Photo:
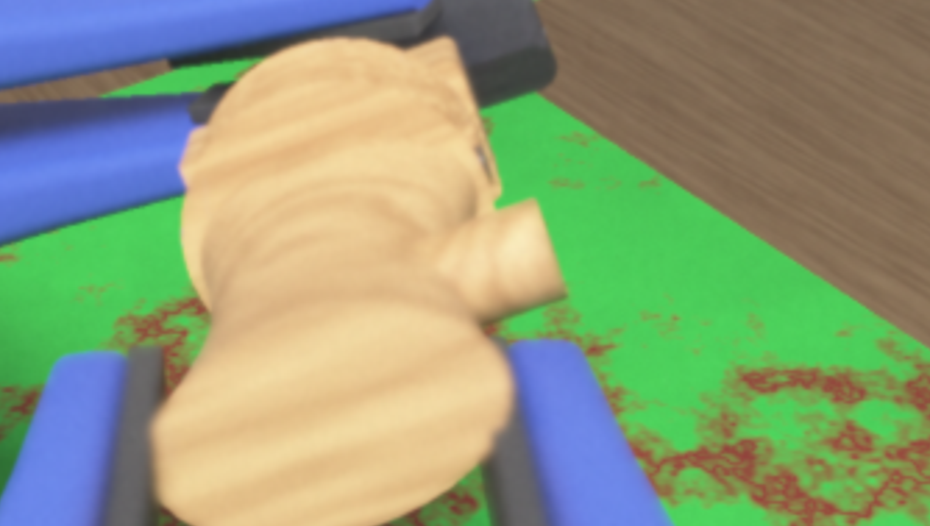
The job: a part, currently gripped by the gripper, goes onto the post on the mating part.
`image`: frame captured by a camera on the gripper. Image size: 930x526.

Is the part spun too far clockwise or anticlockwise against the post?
anticlockwise
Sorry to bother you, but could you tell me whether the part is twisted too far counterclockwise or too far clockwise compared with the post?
Counterclockwise
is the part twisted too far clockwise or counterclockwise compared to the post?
counterclockwise
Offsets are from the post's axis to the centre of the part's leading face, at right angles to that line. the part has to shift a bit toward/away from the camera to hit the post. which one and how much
toward, 2.7 mm
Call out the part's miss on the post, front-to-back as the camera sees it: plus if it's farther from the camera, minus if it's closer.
+2.7 mm
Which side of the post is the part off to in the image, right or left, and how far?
Left, 11.3 mm
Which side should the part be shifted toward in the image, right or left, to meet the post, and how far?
Right, 11.3 mm
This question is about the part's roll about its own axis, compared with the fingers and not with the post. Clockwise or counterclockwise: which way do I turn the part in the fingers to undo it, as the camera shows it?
clockwise
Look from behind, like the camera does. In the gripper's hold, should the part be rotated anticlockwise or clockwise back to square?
It should be rotated clockwise by 20 degrees.
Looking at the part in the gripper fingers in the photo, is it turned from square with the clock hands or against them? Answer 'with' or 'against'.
against
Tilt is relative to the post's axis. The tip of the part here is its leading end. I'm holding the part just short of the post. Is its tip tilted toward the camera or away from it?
Away from the camera.
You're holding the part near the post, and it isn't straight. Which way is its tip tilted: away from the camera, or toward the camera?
away
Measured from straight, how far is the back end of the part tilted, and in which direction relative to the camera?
6°, toward the camera
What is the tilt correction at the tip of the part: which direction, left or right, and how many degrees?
Left, 2°
